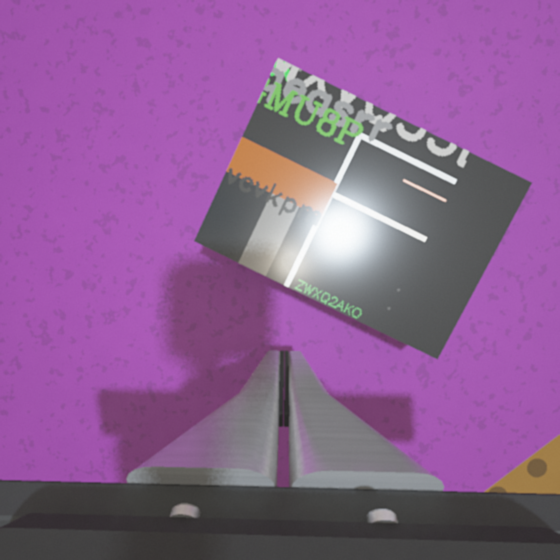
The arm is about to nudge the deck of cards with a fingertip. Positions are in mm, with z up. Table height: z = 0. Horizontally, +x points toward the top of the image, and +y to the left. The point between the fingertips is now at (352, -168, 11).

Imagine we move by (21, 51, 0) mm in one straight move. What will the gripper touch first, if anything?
Nothing

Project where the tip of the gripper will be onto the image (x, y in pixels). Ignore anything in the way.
(147, 299)

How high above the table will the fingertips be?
11 mm
